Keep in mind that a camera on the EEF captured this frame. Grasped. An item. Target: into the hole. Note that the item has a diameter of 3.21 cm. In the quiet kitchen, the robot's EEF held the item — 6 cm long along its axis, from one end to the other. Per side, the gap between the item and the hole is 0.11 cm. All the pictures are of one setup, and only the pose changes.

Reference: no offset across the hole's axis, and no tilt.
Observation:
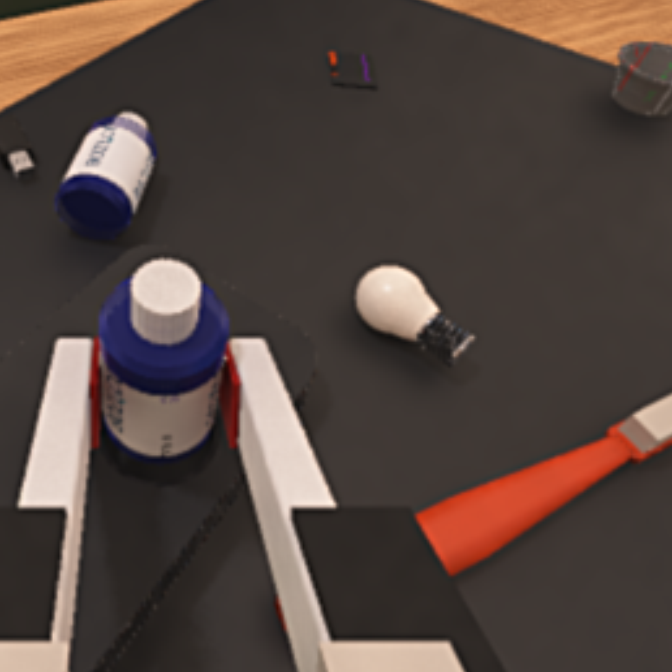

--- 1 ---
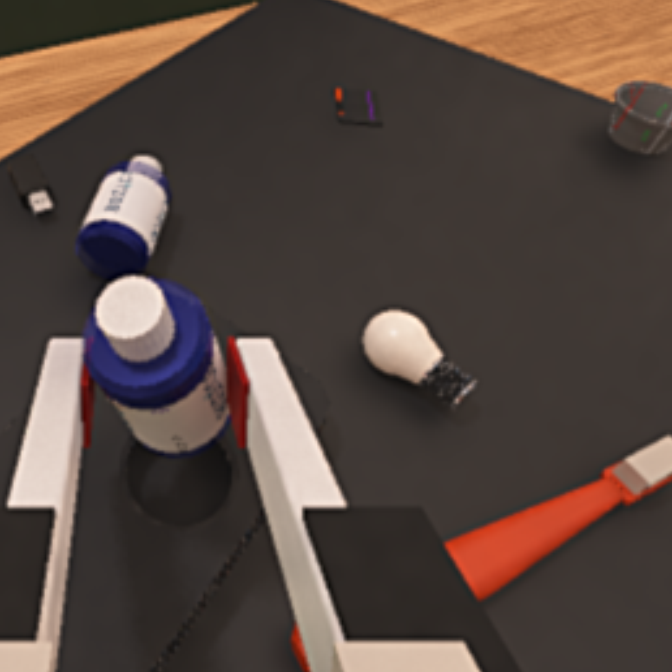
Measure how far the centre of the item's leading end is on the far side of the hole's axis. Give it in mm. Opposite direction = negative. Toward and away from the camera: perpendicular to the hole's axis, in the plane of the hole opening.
6
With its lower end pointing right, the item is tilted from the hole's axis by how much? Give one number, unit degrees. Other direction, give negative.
13
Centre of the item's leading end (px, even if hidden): (181, 404)
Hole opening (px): (179, 467)
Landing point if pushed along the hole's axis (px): (176, 448)

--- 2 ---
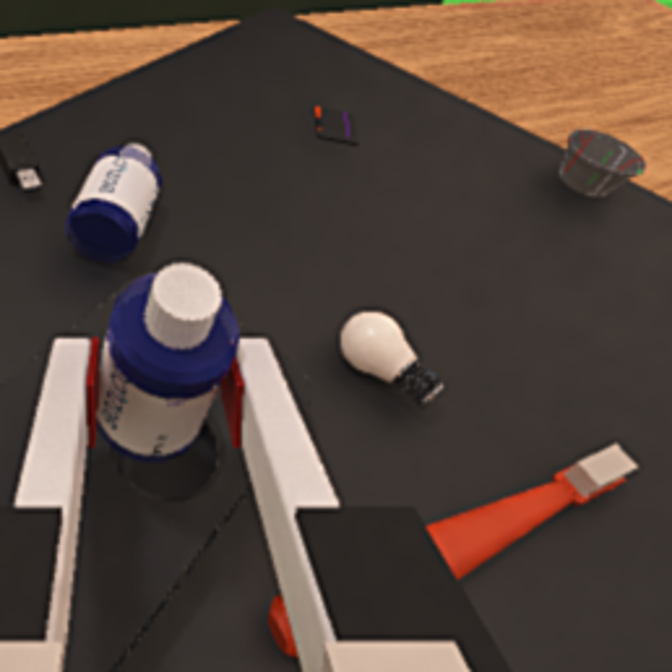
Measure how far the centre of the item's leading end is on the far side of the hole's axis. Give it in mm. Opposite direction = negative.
-5
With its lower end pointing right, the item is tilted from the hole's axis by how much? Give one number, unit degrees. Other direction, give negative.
-1
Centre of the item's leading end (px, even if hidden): (145, 411)
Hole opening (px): (167, 441)
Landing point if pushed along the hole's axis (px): (135, 445)

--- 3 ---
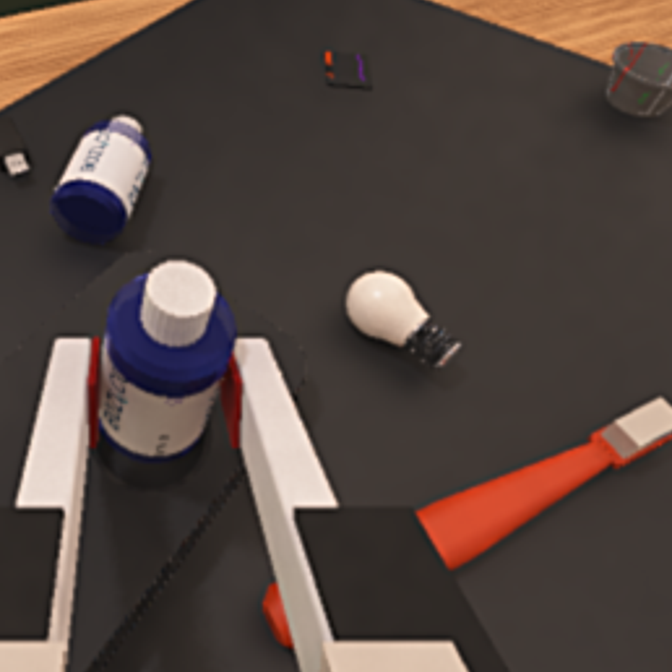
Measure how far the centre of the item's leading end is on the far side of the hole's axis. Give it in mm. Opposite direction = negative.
0
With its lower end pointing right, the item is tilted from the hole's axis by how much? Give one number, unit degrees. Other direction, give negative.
-6
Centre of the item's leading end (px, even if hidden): (149, 413)
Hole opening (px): (149, 429)
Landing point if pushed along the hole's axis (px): (148, 430)

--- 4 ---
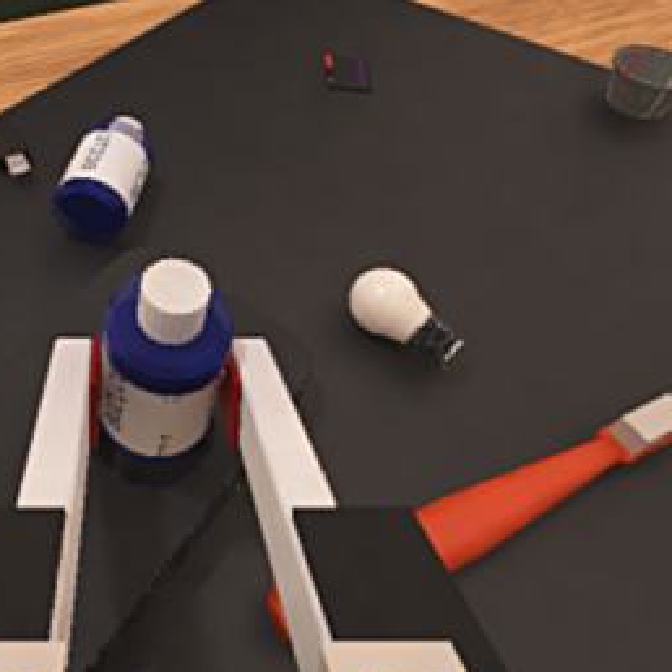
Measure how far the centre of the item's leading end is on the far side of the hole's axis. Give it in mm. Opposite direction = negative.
-1
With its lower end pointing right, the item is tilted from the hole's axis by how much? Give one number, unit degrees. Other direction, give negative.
-4
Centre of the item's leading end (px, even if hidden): (152, 414)
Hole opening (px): (151, 424)
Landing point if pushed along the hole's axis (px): (151, 426)

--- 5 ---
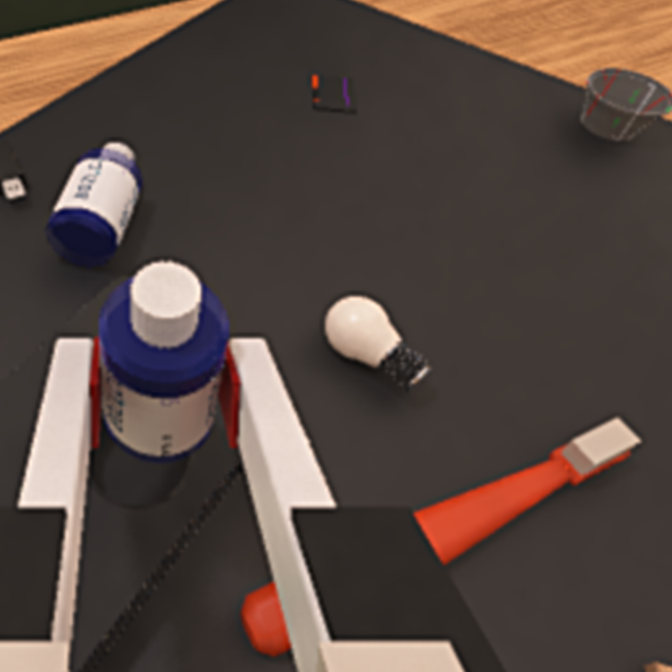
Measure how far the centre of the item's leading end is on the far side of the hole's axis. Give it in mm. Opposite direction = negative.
-1
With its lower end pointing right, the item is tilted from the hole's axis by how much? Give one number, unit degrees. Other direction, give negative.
0
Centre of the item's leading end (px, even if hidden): (158, 412)
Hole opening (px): (136, 449)
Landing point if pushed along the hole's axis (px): (155, 454)

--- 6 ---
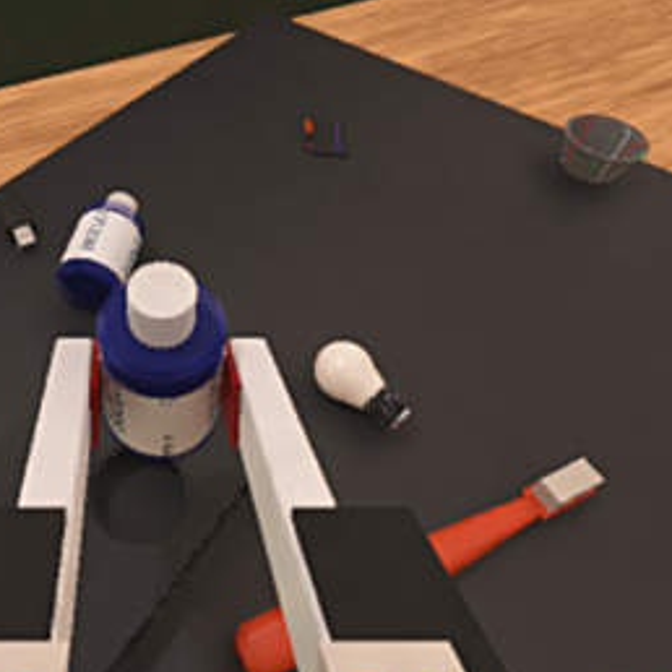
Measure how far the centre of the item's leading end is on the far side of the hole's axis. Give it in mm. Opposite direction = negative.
-1
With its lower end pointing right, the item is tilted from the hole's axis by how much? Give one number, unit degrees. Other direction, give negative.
1
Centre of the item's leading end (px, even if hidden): (160, 412)
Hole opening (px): (139, 489)
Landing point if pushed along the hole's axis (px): (157, 492)

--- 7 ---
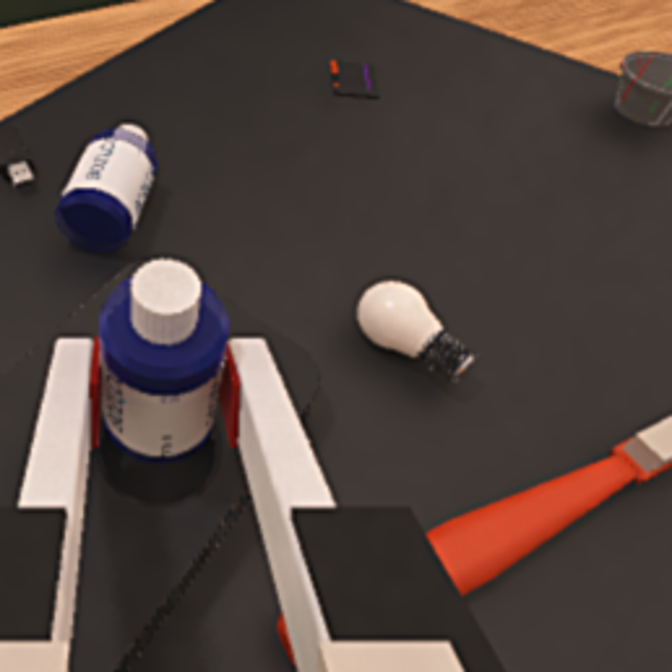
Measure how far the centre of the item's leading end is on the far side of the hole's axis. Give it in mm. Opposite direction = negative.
5
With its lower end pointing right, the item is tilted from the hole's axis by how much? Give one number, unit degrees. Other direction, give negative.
0
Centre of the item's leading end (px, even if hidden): (158, 414)
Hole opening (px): (158, 443)
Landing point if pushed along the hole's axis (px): (157, 427)
